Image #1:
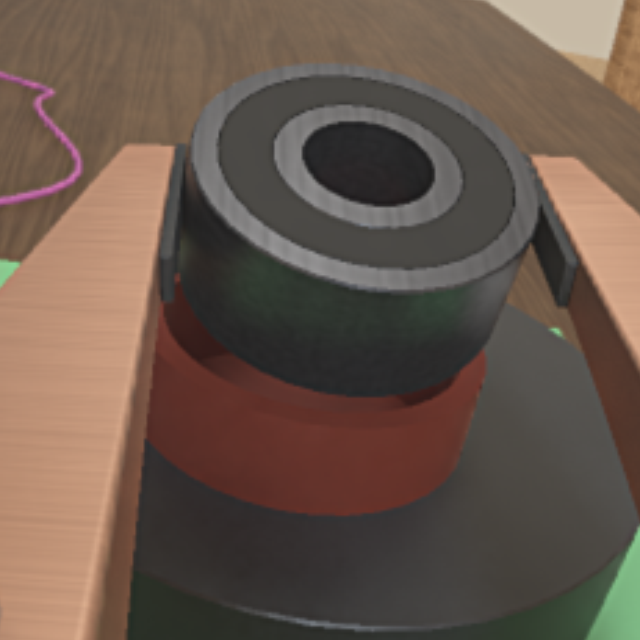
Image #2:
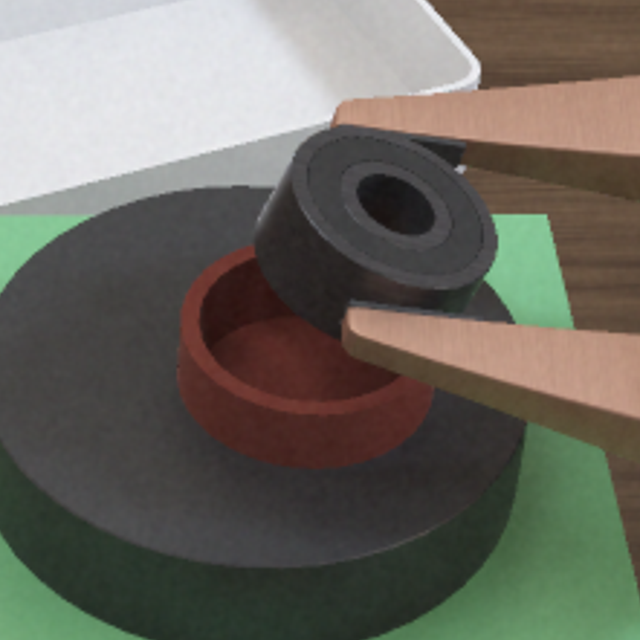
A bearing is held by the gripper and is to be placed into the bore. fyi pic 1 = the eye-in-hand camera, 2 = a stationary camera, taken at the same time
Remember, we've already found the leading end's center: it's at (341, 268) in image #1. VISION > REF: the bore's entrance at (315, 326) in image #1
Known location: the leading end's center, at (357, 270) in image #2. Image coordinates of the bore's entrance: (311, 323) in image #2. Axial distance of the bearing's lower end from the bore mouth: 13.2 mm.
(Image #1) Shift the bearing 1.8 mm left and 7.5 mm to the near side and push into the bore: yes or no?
No. That move goes the wrong way. Tilt the bearing's top 19 degrees to the far side, pivoting on its leading end. Shift the bearing 1.8 mm left and 7.5 mm to the far side. Then push it straight in.
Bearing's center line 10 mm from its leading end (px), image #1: (356, 211)
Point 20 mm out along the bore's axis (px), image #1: (342, 198)
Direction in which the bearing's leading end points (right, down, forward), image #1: [-0.17, 0.78, 0.60]
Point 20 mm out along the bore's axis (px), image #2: (320, 244)
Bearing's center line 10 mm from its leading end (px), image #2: (378, 234)
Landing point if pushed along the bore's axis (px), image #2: (351, 322)
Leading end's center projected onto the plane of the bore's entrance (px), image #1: (322, 353)

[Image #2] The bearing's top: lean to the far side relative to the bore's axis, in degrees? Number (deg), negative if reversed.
1
